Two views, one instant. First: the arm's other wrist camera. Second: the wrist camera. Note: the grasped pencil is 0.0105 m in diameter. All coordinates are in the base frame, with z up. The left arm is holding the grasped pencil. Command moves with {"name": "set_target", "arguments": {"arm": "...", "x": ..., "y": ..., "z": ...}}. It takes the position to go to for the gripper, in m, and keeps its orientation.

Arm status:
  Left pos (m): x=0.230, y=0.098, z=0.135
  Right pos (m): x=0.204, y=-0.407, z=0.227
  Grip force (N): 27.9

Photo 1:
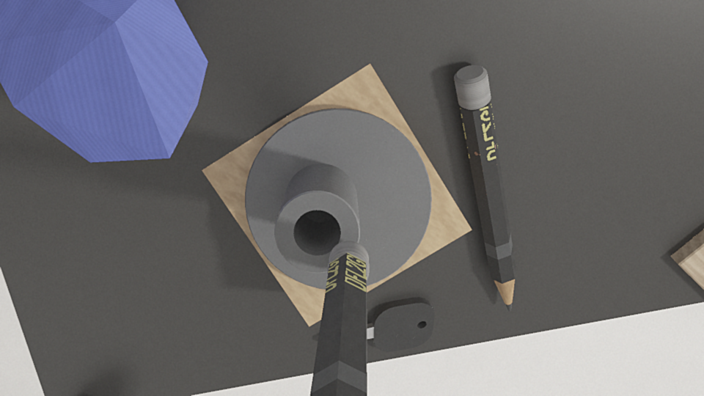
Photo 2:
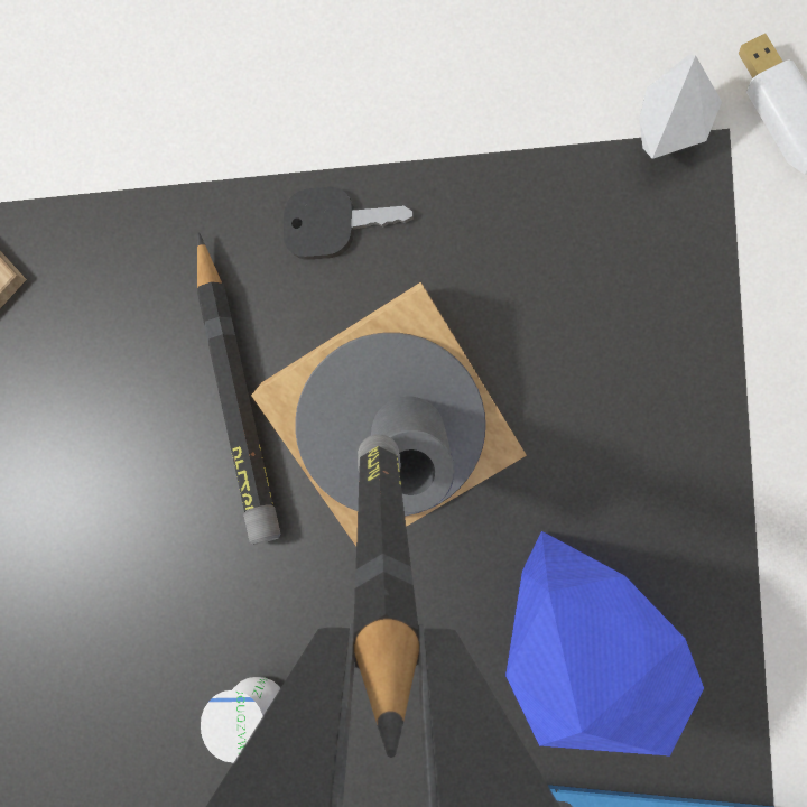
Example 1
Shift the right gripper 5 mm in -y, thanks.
{"name": "set_target", "arguments": {"arm": "right", "x": 0.204, "y": -0.412, "z": 0.227}}
